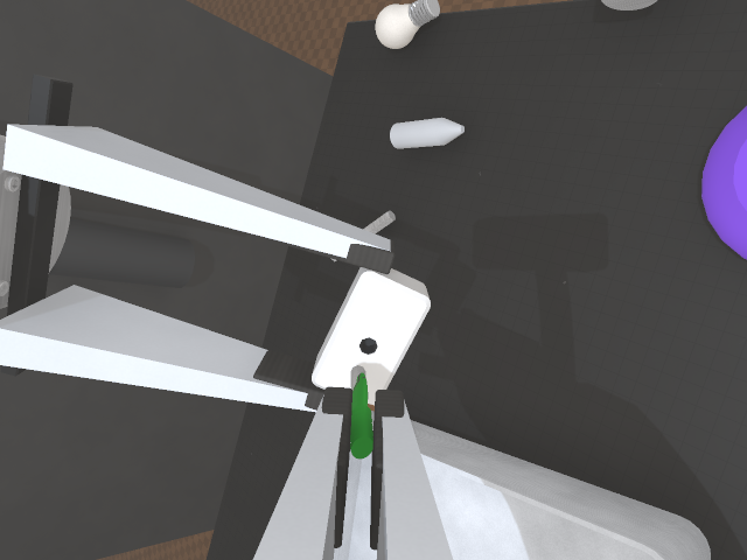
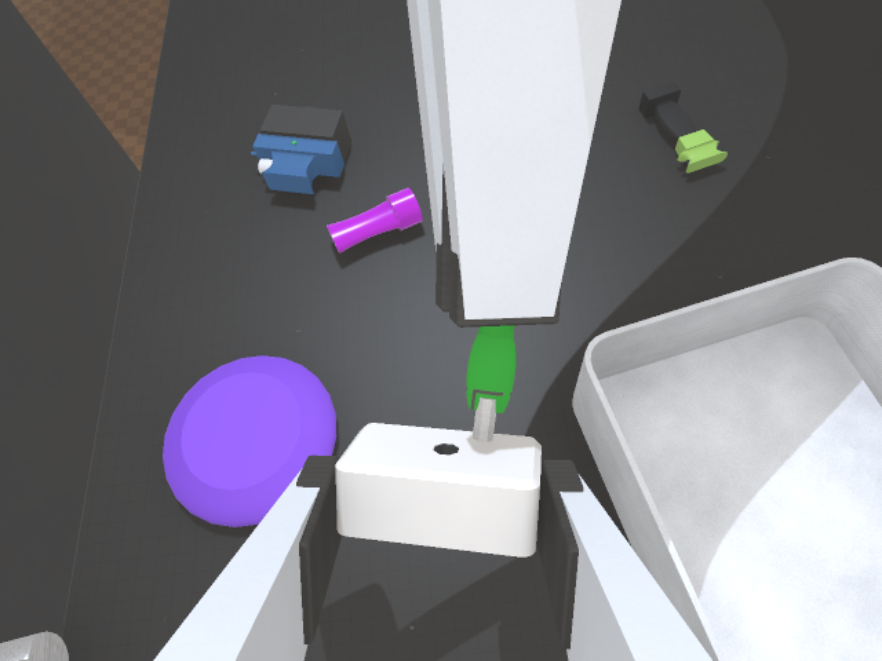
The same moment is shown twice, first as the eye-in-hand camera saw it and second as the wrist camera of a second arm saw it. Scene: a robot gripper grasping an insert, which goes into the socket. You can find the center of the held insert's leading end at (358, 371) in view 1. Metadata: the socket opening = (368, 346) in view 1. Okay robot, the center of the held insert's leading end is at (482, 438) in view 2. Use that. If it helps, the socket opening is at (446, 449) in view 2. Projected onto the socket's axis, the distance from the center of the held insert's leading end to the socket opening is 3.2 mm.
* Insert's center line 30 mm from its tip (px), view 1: (361, 434)
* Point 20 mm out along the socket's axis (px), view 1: (367, 374)
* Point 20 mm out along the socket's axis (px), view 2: (448, 361)
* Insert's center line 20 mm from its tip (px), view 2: (494, 347)
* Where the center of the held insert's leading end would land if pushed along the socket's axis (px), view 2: (481, 452)
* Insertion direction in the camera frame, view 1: [0.01, -0.27, 0.96]
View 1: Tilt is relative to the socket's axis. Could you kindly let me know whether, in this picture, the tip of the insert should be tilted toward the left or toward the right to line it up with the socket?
The tip should be tilted toward the right.
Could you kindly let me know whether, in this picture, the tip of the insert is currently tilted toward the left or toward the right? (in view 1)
The tip is tilted toward the left.
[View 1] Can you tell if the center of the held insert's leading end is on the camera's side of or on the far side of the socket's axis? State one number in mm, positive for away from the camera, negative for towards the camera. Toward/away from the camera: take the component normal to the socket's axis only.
7
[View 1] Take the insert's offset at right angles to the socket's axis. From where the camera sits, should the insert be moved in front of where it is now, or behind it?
in front
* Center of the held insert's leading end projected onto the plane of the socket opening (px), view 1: (358, 366)
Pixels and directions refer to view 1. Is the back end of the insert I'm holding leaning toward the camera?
No.
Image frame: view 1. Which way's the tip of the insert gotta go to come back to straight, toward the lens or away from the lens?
Away
